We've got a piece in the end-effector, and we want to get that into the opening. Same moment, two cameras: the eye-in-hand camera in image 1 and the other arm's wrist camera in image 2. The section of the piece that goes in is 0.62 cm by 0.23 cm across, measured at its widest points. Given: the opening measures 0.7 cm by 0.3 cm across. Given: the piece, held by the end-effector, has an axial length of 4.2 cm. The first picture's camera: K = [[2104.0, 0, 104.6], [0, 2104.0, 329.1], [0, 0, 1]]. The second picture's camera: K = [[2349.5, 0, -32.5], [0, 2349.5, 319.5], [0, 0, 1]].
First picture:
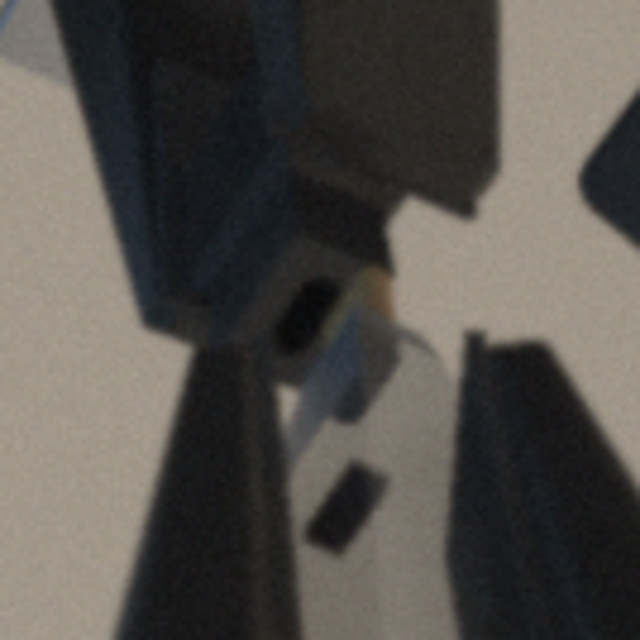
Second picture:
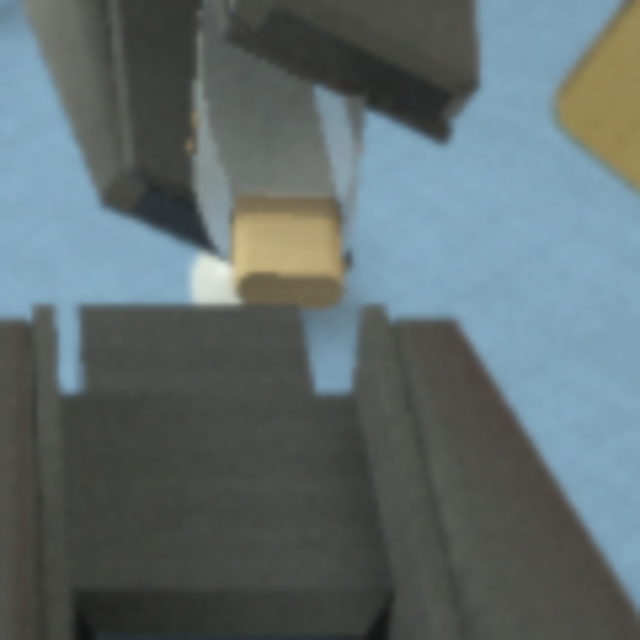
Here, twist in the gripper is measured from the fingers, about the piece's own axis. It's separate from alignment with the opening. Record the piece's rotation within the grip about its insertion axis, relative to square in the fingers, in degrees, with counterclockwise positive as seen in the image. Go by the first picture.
-28.6°

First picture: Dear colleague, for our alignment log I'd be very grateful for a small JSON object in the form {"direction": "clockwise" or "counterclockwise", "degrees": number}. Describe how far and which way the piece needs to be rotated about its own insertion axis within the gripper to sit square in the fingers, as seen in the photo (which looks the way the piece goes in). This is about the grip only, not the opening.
{"direction": "counterclockwise", "degrees": 28.6}

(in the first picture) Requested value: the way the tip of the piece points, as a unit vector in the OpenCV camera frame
[0.07, -0.49, 0.87]

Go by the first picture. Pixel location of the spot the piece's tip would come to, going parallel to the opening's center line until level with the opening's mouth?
[348, 247]

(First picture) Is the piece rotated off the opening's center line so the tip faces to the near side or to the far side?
Far side

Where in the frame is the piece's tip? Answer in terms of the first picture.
[357, 305]

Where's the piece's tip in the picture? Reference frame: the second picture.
[289, 290]

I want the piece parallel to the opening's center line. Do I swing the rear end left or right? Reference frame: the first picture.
Right

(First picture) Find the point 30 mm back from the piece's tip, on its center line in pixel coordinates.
[380, 585]

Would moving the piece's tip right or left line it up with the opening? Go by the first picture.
Left

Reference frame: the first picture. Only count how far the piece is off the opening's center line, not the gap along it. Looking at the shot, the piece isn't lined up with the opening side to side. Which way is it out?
Right

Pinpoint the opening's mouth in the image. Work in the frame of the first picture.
[304, 317]

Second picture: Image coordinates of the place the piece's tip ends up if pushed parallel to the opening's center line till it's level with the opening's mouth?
[302, 364]

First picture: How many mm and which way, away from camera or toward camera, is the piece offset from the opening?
5.2 mm toward the camera.

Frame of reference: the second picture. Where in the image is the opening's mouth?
[184, 360]

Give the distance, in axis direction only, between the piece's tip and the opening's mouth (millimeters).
6.6 mm

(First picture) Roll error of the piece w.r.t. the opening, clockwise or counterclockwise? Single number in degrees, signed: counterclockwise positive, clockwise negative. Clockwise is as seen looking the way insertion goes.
-0.4
